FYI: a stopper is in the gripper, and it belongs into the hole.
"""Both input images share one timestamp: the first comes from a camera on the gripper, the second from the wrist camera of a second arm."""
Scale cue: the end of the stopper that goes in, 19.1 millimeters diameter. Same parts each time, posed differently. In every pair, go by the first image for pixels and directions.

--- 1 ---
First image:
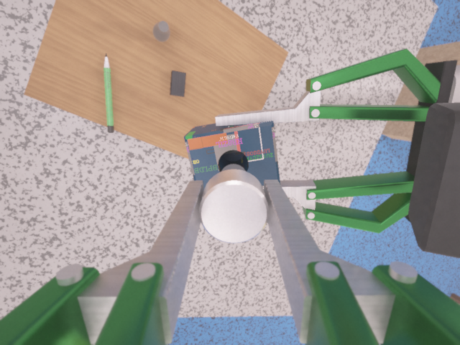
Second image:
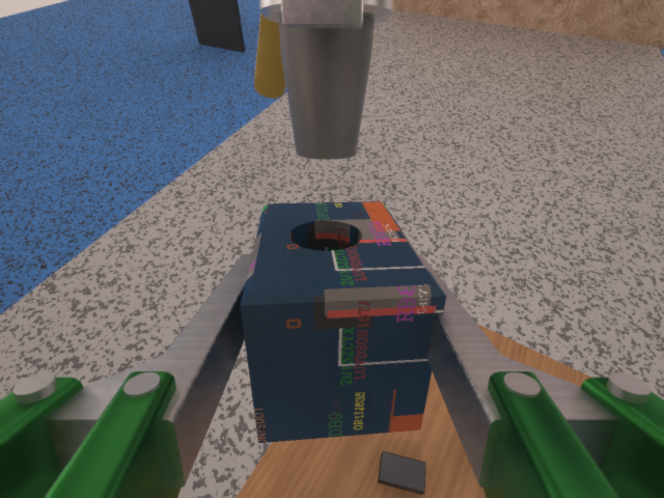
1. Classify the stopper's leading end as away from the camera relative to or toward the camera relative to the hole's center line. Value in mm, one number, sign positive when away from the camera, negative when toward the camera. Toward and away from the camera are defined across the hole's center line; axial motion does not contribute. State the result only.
0.0
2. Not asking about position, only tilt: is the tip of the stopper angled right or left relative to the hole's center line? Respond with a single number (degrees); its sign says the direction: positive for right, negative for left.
0
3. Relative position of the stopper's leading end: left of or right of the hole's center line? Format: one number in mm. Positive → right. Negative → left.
0.0
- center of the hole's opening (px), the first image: (233, 165)
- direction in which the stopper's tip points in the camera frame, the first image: [0.01, -0.32, 0.95]

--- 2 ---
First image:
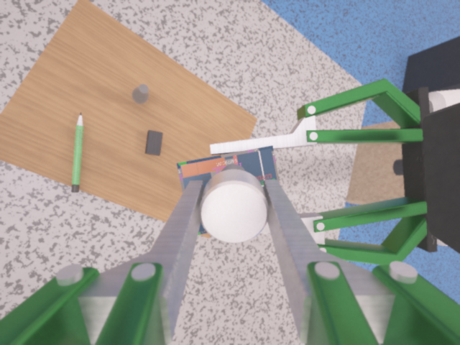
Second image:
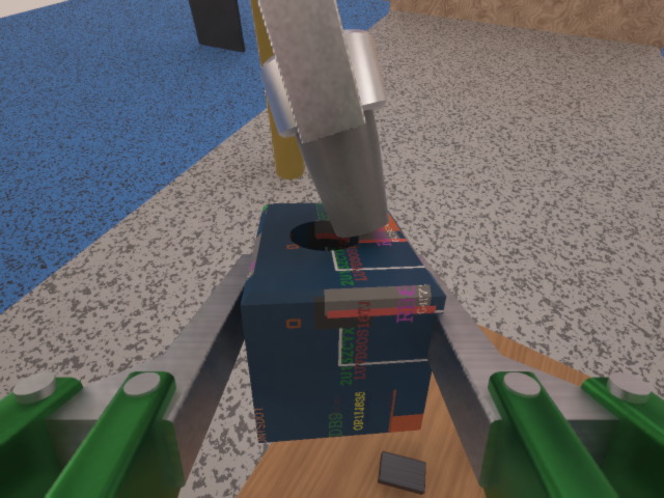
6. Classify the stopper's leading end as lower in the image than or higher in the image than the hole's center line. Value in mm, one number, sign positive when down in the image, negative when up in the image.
-9.6
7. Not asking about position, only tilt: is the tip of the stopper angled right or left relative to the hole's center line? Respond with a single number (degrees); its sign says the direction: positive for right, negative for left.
8
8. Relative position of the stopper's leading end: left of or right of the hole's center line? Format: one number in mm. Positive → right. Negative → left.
-0.1
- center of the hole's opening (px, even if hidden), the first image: (232, 193)
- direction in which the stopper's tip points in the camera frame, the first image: [0.01, -0.32, 0.95]

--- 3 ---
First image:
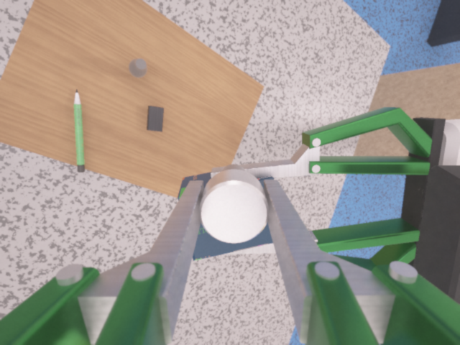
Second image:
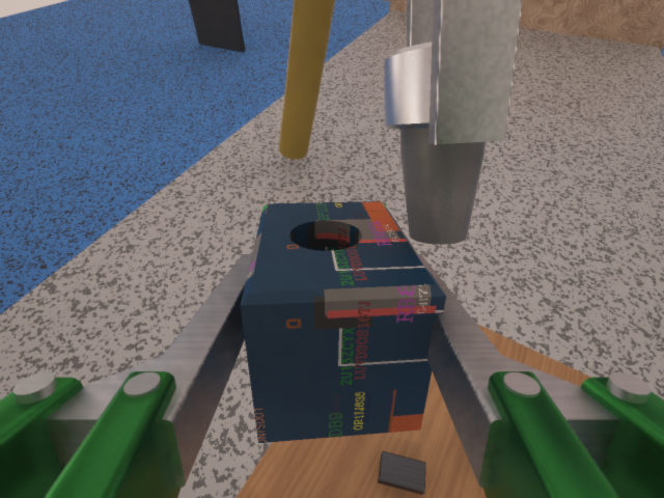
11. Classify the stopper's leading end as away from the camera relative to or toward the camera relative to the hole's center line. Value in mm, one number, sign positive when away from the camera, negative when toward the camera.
-27.5
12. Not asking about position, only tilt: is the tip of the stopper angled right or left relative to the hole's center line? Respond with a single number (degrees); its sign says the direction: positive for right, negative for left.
8
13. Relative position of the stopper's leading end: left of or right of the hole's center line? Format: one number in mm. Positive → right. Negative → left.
9.3
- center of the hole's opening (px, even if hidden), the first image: (232, 224)
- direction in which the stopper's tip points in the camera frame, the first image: [0.01, -0.32, 0.95]

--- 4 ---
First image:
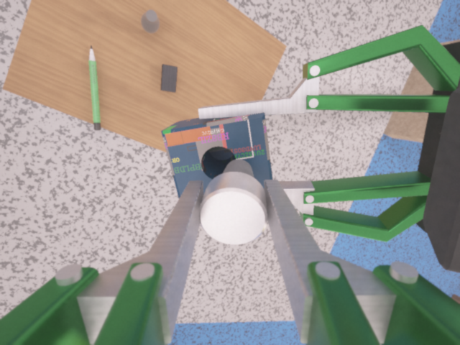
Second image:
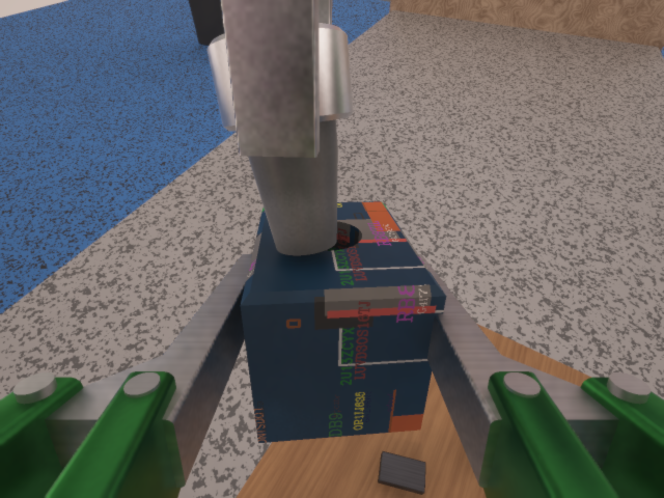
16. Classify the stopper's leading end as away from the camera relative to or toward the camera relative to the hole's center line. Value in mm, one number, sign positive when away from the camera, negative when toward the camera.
3.1
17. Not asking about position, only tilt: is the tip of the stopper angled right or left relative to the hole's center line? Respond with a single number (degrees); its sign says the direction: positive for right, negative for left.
4
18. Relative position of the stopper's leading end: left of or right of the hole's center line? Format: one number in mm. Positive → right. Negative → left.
11.0
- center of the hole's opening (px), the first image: (218, 163)
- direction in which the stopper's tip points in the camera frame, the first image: [0.09, -0.44, 0.89]

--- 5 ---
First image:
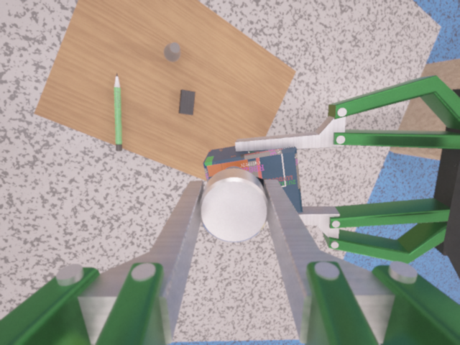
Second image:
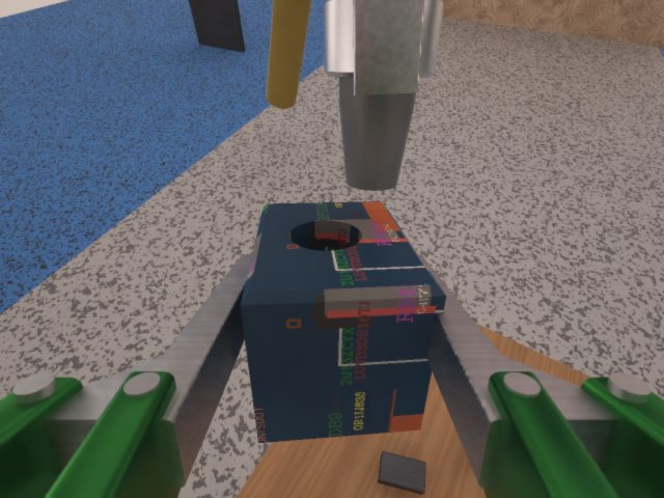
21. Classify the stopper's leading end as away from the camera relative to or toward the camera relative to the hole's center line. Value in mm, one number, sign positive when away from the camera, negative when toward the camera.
-13.3
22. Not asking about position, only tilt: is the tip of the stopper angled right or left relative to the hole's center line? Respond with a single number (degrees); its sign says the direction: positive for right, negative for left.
0
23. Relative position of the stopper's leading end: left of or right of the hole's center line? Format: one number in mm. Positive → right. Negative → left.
-10.5
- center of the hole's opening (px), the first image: (254, 192)
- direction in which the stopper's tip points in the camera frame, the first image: [0.01, -0.27, 0.96]

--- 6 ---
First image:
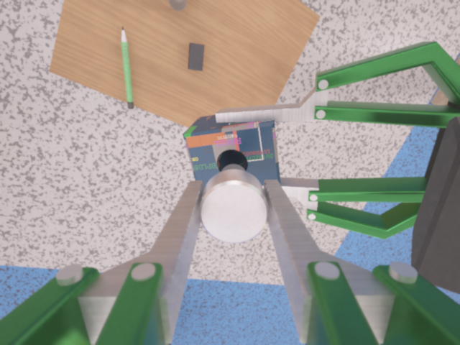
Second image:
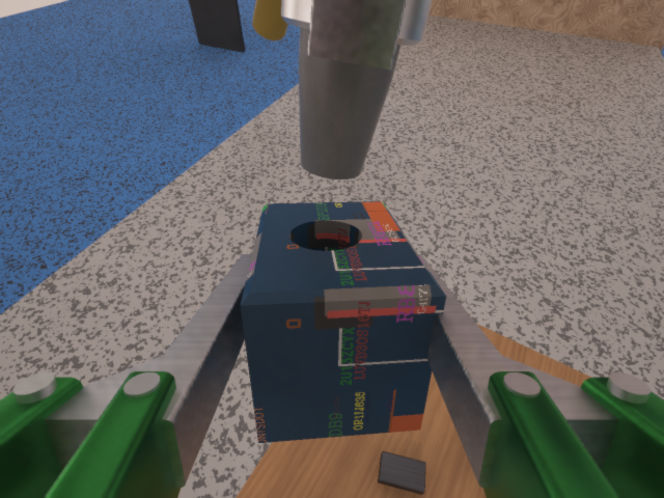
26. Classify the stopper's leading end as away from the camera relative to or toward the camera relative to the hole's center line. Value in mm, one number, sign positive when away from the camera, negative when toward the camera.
-2.2
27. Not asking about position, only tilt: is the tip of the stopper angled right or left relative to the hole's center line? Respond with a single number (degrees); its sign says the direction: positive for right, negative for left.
-5
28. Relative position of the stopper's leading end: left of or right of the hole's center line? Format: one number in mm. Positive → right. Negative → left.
2.7
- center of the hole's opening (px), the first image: (232, 164)
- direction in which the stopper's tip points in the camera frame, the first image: [0.01, -0.32, 0.95]
